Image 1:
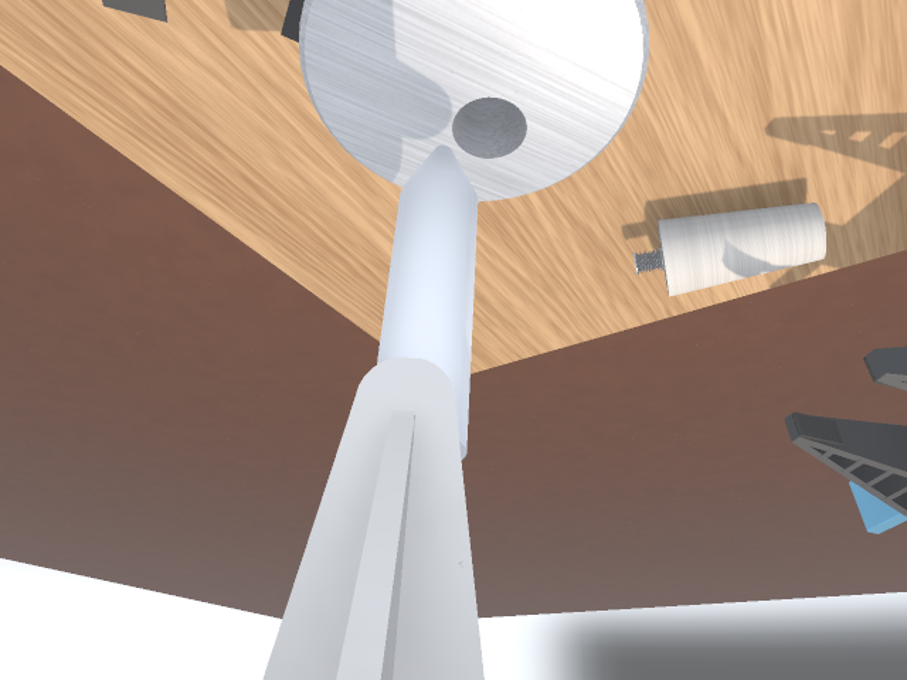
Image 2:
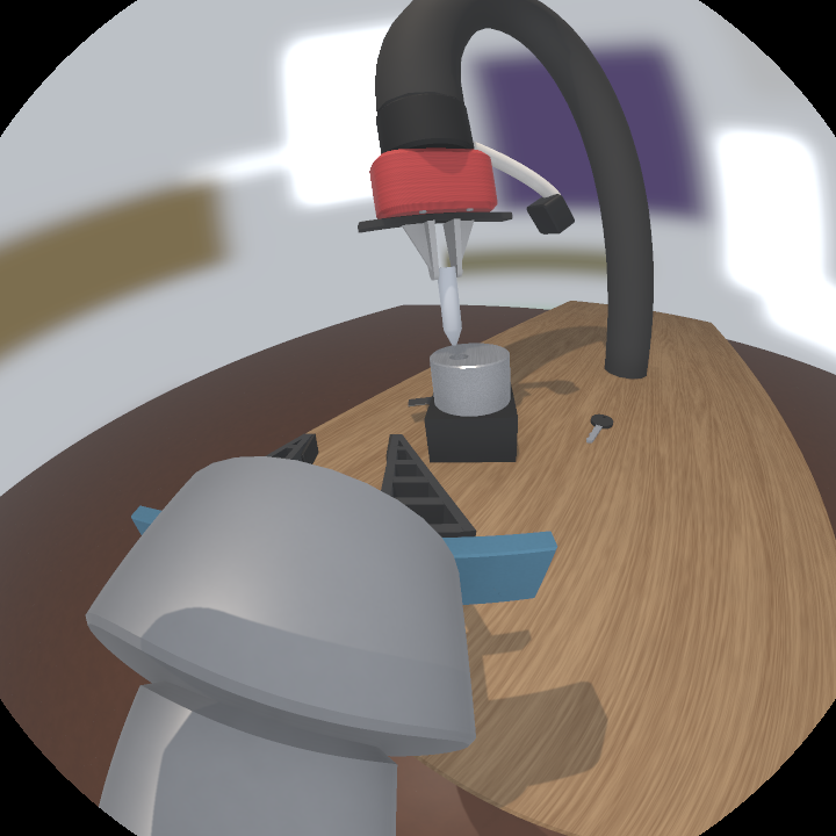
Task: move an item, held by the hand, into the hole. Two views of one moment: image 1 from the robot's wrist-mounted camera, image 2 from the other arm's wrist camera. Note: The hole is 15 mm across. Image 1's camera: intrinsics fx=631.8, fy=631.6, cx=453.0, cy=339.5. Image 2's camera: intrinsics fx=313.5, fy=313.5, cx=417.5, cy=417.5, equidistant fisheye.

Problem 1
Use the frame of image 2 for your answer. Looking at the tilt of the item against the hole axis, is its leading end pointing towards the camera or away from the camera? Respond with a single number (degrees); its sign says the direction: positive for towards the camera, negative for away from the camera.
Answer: 0
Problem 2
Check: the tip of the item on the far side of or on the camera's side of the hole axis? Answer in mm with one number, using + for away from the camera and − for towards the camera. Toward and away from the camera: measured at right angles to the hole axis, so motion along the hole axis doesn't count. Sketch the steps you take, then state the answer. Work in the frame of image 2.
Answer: Image 2: leading end at (454, 344), hole at (458, 356)
Image 1: leading end at (443, 152), hole at (489, 129)
Let g be the gap along the axis, d the offset away from image 2's camera, and s the offset to the right in image 2
s ≈ -2.8 mm
In image 2 it looks 9.7 mm out along the axis: 0.95 g + 0.3 d = 9.7
In image 1 it looks -8.9 mm across the axis (right is positive): -0.92 d + 0.38 s = -8.9
Solving: g = 7.5 mm, d = 8.5 mm
Answer: 8.5
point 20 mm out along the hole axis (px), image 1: (488, 202)
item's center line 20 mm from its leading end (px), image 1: (436, 230)
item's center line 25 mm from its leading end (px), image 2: (451, 313)
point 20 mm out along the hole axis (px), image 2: (456, 331)
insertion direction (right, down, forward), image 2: [0.12, 0.88, 0.46]
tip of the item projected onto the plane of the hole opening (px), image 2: (455, 353)
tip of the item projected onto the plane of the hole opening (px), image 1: (445, 126)
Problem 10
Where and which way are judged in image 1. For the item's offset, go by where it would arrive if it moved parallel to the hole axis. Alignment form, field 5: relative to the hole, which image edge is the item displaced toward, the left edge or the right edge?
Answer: Left edge
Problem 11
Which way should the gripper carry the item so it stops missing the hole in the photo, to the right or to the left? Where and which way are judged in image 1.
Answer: It should carry it to the right.
